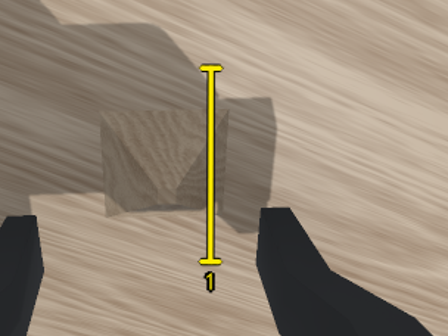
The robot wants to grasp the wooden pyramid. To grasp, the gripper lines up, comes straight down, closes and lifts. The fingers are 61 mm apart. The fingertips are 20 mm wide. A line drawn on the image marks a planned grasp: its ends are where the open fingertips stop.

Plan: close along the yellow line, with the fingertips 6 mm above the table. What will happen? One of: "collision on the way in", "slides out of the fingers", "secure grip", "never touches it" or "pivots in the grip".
slides out of the fingers
